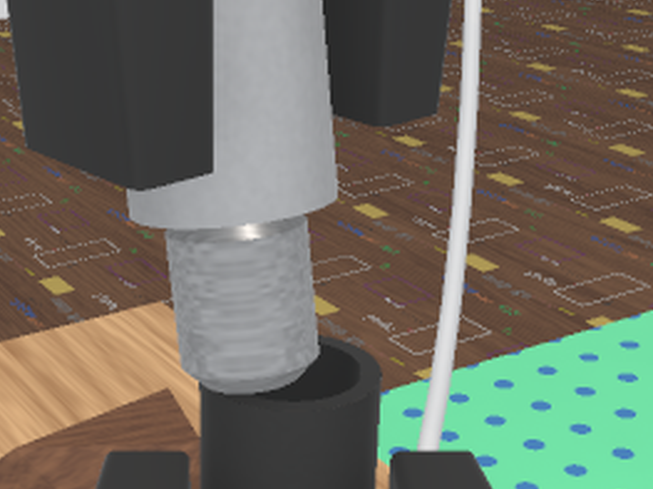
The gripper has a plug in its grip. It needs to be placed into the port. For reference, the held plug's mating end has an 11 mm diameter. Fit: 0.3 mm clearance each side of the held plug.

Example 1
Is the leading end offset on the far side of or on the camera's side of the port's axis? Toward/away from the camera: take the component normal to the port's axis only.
Camera's side
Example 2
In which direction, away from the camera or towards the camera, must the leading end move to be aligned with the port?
Away
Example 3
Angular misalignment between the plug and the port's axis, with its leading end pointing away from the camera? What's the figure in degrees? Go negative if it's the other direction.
-7
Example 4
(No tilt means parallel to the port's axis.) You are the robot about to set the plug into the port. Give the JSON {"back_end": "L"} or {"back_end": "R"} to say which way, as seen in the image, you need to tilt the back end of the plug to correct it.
{"back_end": "R"}
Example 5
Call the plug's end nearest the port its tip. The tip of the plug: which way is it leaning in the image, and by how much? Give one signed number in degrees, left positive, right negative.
-7°
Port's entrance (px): (290, 369)
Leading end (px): (251, 377)
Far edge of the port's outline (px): (290, 340)
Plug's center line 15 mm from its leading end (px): (232, 191)
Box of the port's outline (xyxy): [219, 340, 362, 401]
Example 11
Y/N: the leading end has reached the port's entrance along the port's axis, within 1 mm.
Yes
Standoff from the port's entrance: 1 mm
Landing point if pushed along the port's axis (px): (251, 386)
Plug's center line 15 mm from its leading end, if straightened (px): (254, 197)
